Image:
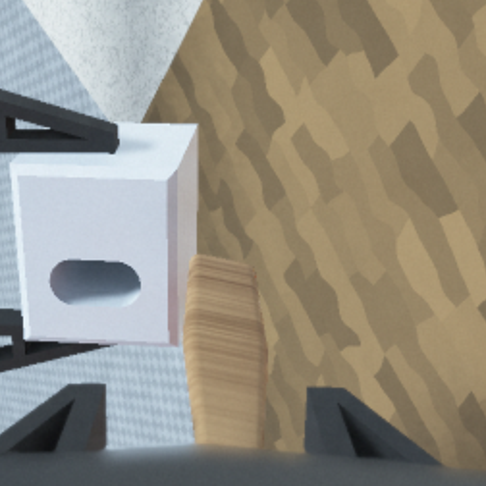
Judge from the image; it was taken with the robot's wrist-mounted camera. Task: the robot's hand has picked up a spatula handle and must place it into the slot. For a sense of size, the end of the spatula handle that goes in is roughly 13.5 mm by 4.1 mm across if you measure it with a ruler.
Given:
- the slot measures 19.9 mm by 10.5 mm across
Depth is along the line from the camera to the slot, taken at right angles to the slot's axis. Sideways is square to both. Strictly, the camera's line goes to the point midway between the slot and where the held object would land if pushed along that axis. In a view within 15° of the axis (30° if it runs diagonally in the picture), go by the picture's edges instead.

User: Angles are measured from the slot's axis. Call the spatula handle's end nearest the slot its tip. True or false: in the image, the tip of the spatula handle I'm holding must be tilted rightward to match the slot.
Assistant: True
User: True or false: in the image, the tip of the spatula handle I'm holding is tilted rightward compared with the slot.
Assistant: False
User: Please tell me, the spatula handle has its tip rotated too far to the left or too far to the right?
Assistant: Too far to the left.
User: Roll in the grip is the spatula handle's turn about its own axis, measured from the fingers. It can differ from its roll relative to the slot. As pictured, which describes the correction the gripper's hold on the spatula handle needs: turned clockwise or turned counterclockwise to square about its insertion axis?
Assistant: It needs to be turned counterclockwise.
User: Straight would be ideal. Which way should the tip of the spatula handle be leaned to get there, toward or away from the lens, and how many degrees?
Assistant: Toward the lens, 9°
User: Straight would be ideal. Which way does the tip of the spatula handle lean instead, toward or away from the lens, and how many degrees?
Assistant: Away from the lens, 9°
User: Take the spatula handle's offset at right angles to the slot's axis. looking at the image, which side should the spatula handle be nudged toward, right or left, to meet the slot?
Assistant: left
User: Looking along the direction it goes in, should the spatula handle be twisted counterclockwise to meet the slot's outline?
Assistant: Yes.
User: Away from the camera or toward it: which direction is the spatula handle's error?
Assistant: Toward the camera.
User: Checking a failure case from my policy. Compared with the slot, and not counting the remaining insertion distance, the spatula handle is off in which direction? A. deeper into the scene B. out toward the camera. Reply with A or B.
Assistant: B
